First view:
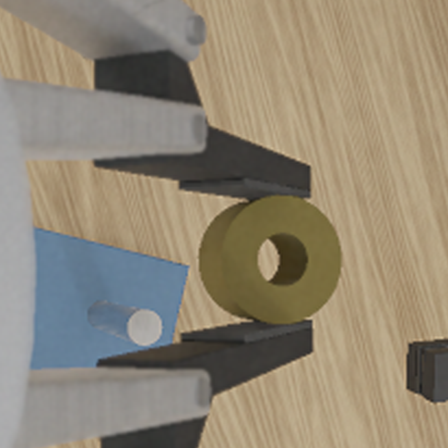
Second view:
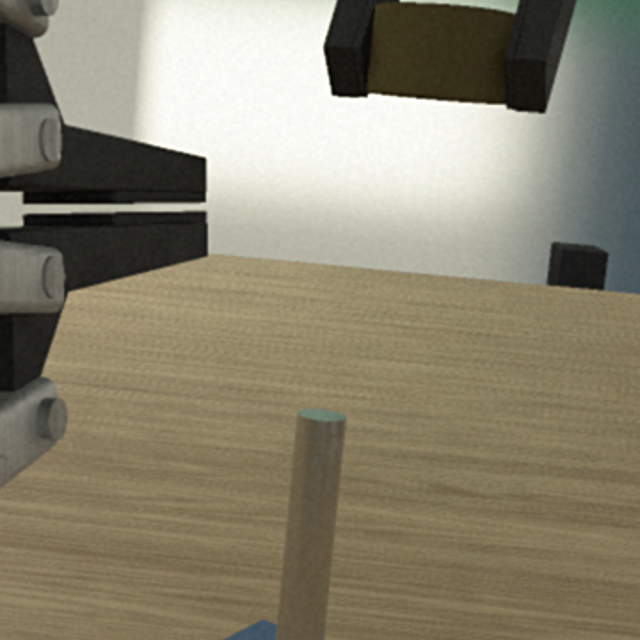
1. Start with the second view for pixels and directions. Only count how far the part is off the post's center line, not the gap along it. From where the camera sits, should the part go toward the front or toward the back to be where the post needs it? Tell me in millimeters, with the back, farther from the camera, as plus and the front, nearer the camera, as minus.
+13.3 mm
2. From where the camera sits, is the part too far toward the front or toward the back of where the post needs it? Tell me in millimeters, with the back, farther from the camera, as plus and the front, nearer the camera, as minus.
-13.3 mm
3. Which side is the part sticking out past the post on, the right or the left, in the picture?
right
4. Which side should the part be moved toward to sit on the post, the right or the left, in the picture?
left
